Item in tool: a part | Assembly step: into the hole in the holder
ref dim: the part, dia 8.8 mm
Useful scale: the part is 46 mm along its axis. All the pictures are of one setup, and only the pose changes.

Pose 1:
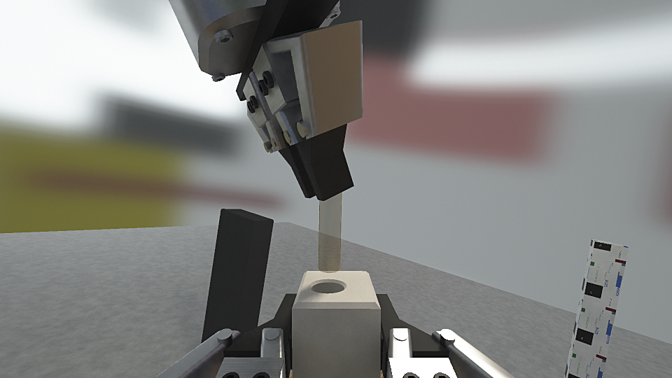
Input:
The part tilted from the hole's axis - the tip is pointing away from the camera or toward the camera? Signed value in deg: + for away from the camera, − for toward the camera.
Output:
+1
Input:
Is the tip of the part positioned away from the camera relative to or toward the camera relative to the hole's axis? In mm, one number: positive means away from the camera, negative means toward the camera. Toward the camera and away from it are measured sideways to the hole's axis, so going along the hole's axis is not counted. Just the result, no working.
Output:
+3.8
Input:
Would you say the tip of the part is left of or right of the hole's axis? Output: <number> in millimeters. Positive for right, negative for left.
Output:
+0.5
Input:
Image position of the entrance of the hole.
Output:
(327, 285)
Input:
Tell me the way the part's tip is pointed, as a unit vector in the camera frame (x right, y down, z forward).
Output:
[-0.02, 1.00, 0.05]

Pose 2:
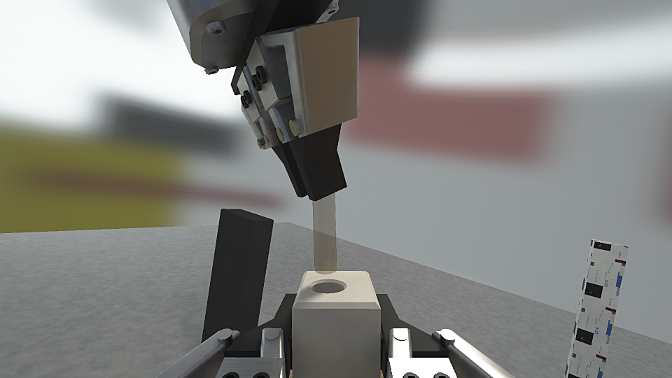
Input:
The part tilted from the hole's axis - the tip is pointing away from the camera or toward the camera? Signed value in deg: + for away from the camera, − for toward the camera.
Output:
+1
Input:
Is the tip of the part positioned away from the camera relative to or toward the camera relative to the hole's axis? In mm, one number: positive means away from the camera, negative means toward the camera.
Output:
+1.7
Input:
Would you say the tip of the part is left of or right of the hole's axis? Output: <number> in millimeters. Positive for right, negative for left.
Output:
-0.8
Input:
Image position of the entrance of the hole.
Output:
(327, 285)
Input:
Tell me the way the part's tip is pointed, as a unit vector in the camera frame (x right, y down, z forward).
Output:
[0.02, 1.00, 0.06]

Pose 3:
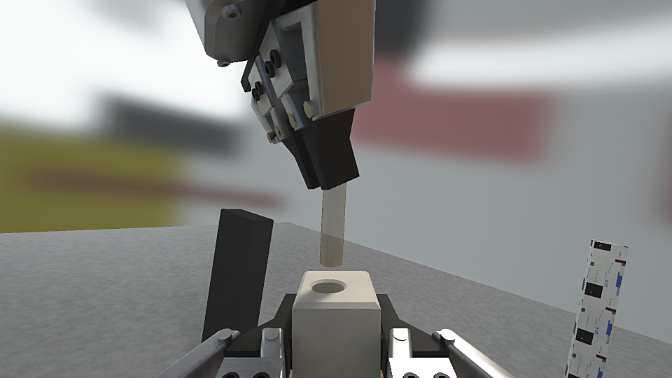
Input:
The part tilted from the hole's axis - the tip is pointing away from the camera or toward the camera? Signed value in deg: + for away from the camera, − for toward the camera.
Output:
-1
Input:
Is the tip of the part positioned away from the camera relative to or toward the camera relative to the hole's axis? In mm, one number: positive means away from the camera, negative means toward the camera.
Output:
-0.7
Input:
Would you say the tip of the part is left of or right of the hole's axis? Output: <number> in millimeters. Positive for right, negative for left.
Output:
+1.2
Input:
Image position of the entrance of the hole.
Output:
(327, 285)
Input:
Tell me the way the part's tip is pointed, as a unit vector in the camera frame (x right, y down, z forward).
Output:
[-0.05, 1.00, 0.02]

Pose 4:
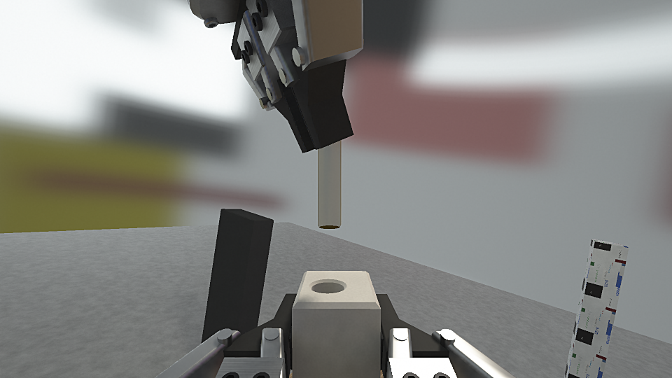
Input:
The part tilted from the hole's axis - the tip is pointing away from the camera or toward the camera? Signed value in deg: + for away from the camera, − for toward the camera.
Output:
0
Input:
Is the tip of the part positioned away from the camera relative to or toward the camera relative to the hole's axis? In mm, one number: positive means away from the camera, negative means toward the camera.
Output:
-1.5
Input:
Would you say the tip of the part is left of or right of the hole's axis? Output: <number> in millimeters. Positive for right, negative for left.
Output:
+0.6
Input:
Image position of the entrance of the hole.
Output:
(327, 285)
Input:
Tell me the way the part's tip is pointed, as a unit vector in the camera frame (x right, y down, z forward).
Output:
[0.00, 1.00, 0.04]

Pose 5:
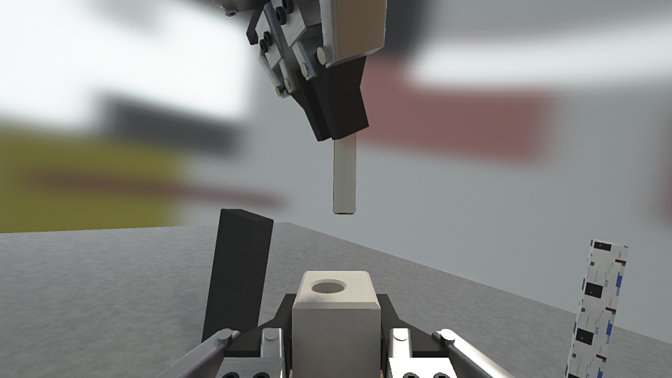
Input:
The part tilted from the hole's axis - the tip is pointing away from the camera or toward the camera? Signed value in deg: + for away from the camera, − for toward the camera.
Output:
-2
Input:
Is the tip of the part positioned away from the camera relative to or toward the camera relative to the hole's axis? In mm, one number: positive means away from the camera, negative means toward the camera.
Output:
+2.5
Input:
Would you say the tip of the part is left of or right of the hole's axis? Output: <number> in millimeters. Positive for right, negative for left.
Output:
+6.3
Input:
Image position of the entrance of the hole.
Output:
(327, 285)
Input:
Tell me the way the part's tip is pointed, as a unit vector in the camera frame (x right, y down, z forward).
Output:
[-0.01, 1.00, 0.00]

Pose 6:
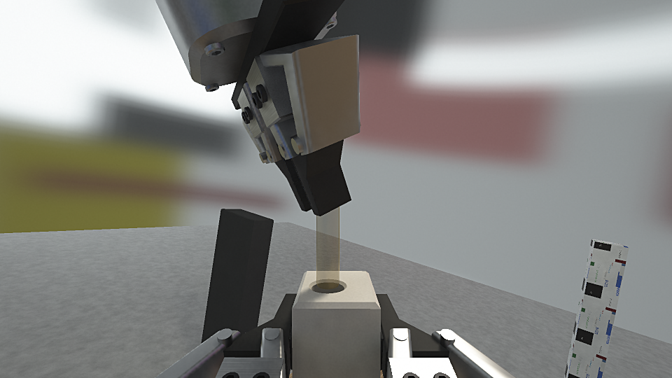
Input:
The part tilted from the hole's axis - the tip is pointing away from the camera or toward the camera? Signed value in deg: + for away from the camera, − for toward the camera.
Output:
0
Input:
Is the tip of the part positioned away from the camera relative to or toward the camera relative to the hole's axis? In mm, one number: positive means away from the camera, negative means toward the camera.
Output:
0.0
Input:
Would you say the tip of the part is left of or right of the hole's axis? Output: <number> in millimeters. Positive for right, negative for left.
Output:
0.0
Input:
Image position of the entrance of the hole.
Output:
(327, 285)
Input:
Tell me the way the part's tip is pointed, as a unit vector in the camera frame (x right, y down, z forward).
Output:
[0.00, 1.00, 0.04]

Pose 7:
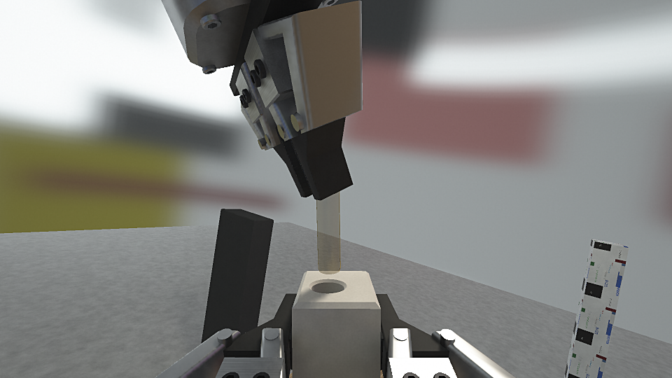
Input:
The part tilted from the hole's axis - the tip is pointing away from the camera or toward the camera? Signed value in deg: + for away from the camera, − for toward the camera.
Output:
+5
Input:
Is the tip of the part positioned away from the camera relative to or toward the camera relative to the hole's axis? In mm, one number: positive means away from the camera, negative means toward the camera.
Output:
+0.5
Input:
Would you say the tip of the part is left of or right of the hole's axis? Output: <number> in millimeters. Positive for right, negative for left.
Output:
+0.6
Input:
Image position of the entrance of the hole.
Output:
(327, 285)
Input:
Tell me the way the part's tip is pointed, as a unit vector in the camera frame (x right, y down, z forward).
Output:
[0.02, 0.99, 0.12]

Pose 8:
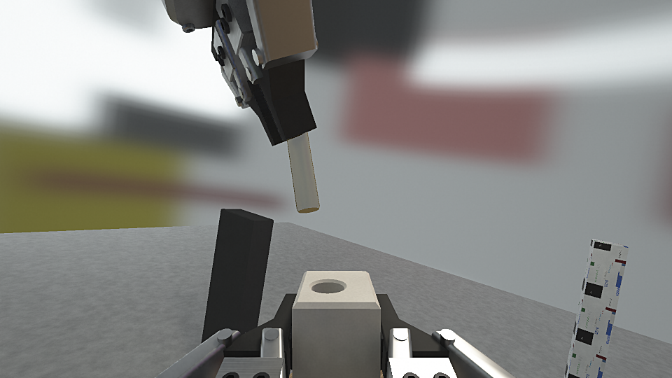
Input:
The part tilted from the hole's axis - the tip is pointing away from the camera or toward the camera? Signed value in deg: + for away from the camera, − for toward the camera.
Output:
-19
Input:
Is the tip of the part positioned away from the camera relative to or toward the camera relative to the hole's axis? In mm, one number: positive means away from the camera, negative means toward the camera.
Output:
-1.1
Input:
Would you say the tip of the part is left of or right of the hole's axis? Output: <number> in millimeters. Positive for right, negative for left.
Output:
-7.2
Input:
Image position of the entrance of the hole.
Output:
(327, 285)
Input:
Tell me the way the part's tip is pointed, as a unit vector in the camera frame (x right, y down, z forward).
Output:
[0.18, 0.94, -0.28]
